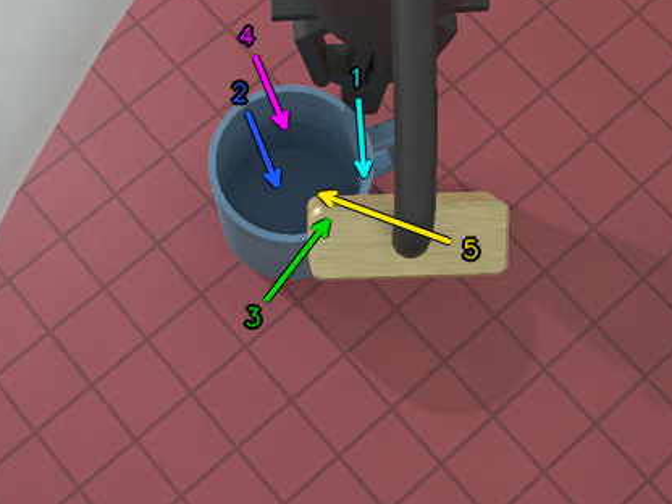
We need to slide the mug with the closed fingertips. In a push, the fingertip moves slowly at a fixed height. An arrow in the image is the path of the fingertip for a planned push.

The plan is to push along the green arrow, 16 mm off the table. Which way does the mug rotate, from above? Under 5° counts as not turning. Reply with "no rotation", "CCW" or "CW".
CCW
